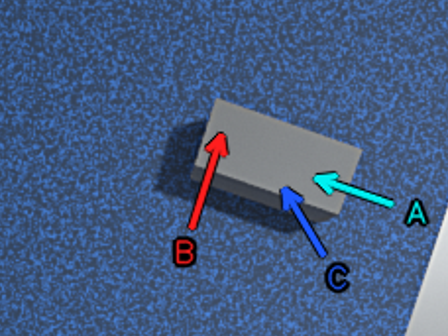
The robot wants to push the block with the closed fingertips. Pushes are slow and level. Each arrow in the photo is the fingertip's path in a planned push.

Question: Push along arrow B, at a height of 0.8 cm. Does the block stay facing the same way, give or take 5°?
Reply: No
